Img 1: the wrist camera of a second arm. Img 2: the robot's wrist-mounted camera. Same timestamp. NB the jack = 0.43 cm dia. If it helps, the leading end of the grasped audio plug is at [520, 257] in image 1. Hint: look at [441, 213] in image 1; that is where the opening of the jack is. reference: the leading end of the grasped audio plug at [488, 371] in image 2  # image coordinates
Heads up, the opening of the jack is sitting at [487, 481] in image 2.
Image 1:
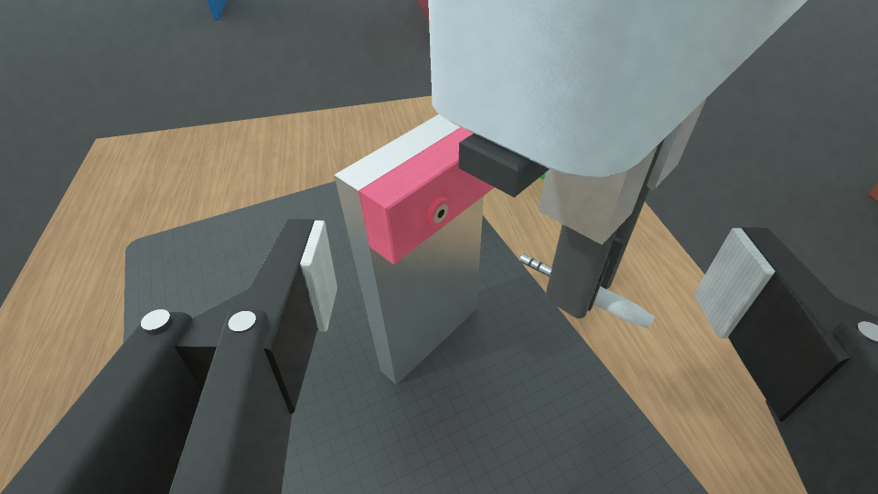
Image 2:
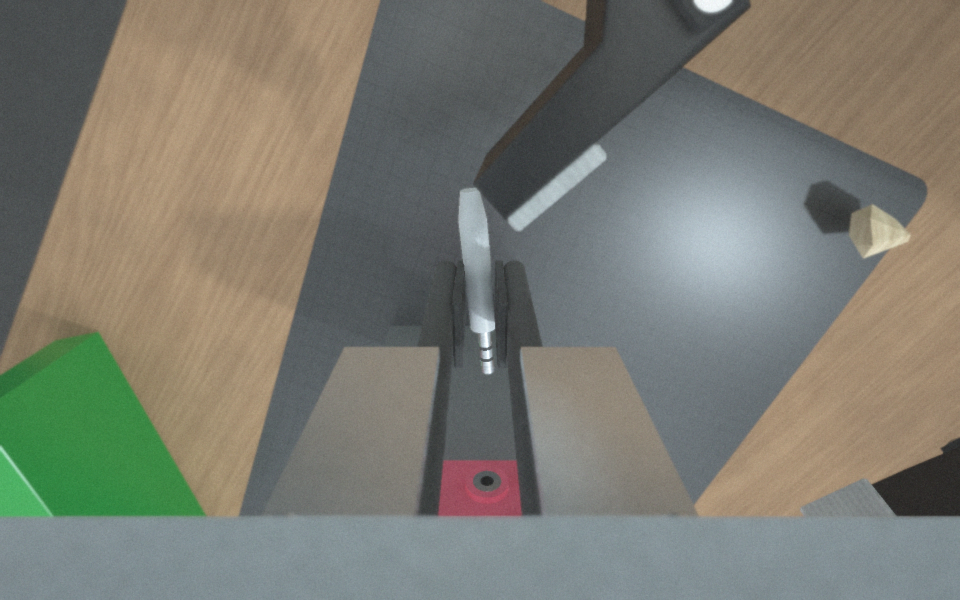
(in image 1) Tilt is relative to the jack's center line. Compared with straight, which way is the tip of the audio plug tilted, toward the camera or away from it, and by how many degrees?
Toward the camera, 3°
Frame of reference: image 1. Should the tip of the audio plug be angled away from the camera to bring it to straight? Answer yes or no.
yes
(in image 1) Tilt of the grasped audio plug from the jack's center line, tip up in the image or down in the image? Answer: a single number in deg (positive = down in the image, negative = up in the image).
4
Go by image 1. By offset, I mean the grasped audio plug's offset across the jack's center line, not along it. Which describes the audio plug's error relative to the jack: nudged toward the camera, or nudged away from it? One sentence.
It's nudged toward the camera.
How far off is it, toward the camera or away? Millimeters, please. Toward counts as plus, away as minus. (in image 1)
+2.1 mm
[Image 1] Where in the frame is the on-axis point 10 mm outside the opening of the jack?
[458, 224]
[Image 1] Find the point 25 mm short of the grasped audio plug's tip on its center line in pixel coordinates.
[581, 287]
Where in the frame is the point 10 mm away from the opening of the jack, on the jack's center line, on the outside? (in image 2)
[487, 455]
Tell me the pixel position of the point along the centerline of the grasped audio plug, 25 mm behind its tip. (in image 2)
[479, 288]
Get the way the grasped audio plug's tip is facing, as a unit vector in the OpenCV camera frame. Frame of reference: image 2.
[0.09, 0.91, 0.41]
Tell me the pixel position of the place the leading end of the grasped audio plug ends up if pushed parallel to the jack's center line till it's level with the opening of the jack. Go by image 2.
[487, 487]
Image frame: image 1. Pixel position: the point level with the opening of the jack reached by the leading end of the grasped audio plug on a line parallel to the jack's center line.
[440, 209]
